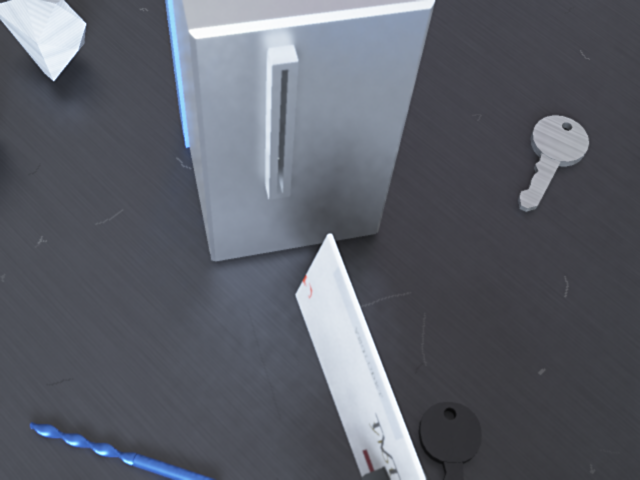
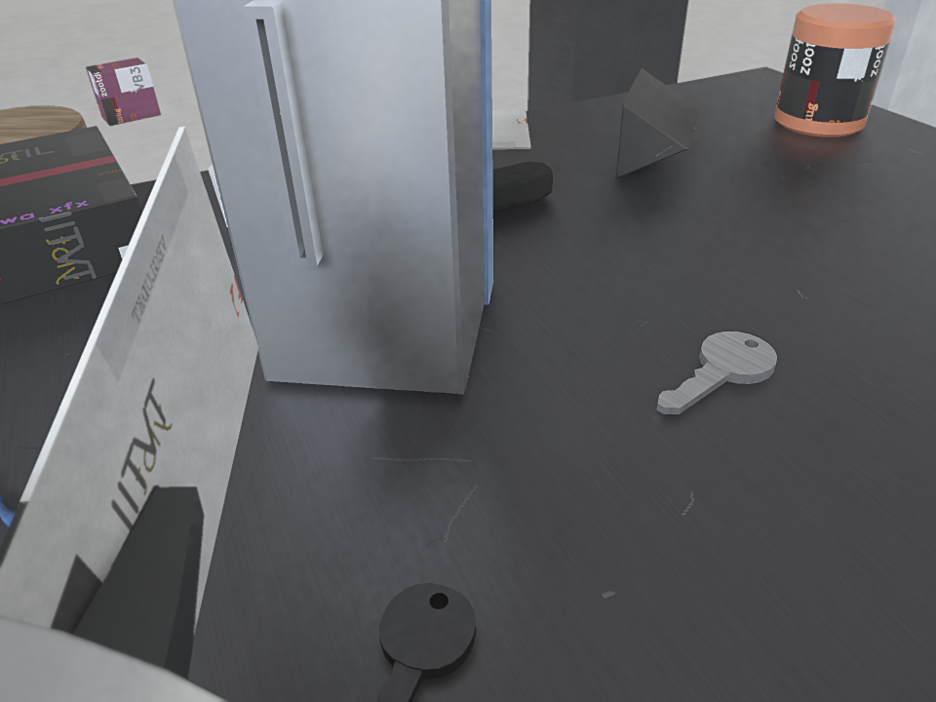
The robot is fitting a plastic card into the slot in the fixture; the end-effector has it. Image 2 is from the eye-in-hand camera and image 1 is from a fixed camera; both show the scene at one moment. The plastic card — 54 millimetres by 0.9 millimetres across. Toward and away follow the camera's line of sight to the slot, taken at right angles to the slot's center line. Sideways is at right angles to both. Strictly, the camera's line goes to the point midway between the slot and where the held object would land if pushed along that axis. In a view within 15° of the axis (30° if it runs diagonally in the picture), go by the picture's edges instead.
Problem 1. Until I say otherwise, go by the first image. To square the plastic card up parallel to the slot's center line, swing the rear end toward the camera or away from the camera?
toward
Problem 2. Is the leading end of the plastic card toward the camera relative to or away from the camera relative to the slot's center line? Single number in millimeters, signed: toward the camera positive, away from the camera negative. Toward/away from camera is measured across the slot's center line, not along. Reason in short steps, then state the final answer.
The first image: tip at [311, 267], slot at [282, 138]
The second image: tip at [224, 252], slot at [283, 150]
Let g be the gap along the axis, d the offset away from the first image's camera, and s the offset to the right in the first image
s ≈ -0.9 mm
In the first image it looks 32.9 mm out along the axis: 0.82 g + 0.57 d = 32.9
In the second image it looks 4.1 mm across the axis (right is positive): 0.83 d + 0.56 s = 4.1
Solving: g = 36.3 mm, d = 5.5 mm
Final answer: -5.5
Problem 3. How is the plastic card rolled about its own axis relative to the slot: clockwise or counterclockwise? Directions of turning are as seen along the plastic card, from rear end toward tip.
clockwise
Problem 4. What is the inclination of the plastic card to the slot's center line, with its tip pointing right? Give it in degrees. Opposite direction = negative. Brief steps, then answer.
Tip at [311, 267]
50 mm back along its center line: [383, 460]
If it were straight, that would be at [360, 461]
The difference has a component of 22.8 px right
At about 4.34 px/mm, that's 22.8 / 4.34 = 5.3 mm
Its rear end leans asin(5.3 / 50) = 6° that way, so its tip points left
Final answer: -6
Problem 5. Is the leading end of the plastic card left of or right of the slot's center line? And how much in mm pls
left, 0.9 mm
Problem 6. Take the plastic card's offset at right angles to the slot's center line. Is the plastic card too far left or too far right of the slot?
left
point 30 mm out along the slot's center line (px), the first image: [306, 234]
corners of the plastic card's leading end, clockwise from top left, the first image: [326, 236], [330, 235], [299, 292], [296, 293]
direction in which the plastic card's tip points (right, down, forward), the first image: [-0.34, -0.91, 0.24]
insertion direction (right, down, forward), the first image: [-0.23, -0.86, 0.47]
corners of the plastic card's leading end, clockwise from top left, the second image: [182, 133], [187, 133], [257, 341], [253, 341]
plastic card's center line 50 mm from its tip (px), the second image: [156, 483]
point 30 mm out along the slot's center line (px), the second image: [231, 209]
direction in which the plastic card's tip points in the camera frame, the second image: [-0.02, -0.76, 0.65]
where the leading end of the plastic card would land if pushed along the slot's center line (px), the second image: [288, 174]
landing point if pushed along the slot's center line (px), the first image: [281, 150]
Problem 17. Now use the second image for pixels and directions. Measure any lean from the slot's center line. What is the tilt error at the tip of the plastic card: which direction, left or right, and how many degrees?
Left, 15°
